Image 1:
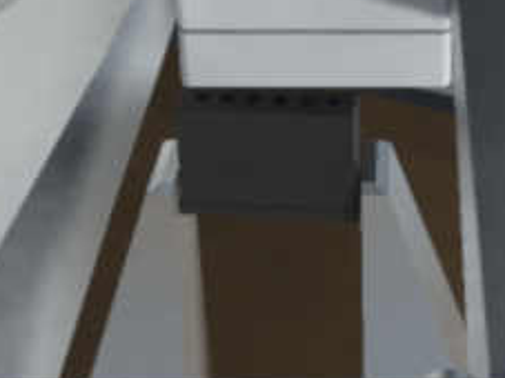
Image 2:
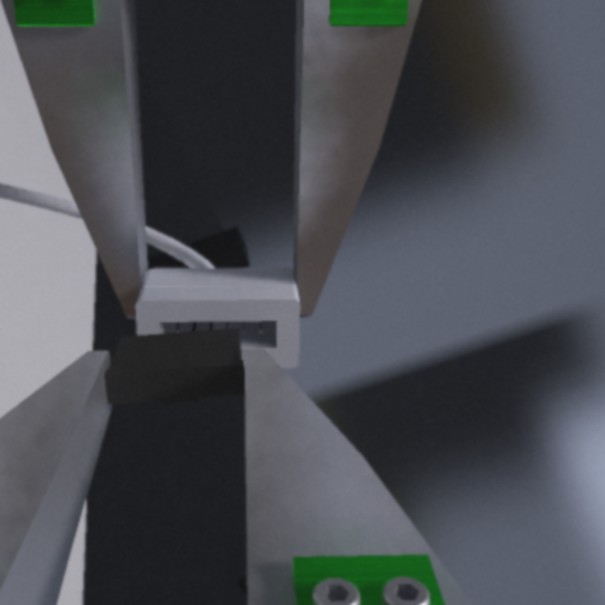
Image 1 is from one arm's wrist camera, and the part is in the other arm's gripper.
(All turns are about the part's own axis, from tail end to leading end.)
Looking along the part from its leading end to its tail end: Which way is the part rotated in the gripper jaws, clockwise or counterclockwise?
clockwise

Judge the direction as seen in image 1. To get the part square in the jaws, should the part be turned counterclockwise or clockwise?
counterclockwise
